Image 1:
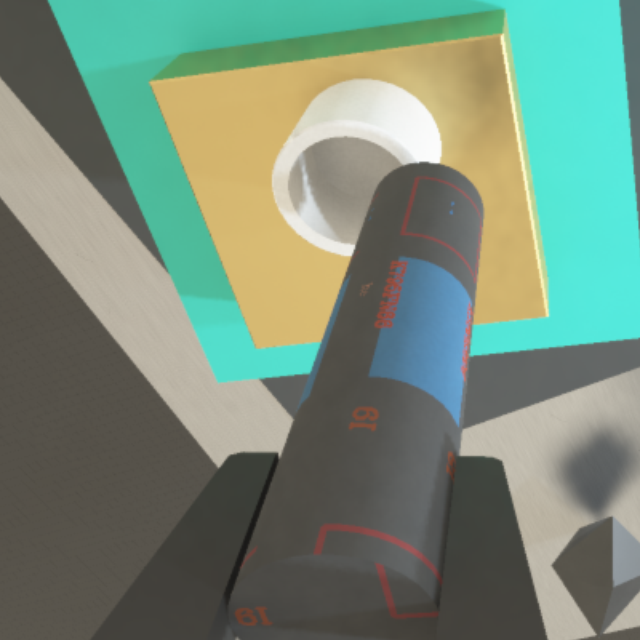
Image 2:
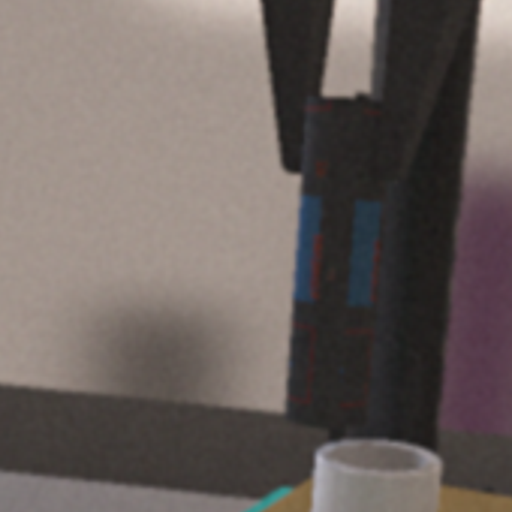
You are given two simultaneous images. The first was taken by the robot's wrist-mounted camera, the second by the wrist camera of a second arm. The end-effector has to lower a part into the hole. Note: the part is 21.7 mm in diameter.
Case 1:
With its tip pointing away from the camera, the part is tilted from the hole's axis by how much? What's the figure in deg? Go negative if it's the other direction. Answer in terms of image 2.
0

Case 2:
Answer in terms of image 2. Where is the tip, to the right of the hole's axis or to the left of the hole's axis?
left

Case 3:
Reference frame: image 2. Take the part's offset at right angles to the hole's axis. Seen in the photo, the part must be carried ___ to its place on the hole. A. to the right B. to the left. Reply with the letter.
A

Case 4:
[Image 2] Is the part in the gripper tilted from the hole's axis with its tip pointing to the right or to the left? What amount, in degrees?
0 deg

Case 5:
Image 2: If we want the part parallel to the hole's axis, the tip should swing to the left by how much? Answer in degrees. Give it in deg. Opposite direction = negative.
0

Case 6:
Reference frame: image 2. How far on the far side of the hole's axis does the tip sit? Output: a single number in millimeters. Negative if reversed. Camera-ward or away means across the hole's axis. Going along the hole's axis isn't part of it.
+7.4

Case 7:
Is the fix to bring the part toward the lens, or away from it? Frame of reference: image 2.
Toward the lens, 7.4 mm.

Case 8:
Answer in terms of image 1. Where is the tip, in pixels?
(427, 211)

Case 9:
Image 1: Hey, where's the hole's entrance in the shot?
(351, 192)

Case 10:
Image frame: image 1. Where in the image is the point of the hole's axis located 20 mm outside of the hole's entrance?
(328, 248)

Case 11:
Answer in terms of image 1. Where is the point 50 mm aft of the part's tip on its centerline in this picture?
(385, 401)

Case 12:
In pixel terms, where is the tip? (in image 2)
(325, 418)

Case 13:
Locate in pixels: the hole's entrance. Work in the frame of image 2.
(379, 456)

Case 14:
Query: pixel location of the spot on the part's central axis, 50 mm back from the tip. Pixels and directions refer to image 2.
(340, 226)

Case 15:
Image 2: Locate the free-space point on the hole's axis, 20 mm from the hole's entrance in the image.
(385, 379)

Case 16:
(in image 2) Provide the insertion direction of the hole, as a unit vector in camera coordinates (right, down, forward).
[-0.08, 0.99, 0.14]

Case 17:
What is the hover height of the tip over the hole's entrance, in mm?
7.0 mm

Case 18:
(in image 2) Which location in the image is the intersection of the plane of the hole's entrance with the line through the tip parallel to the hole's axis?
(323, 444)

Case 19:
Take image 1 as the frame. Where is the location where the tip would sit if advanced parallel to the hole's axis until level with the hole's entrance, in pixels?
(431, 193)
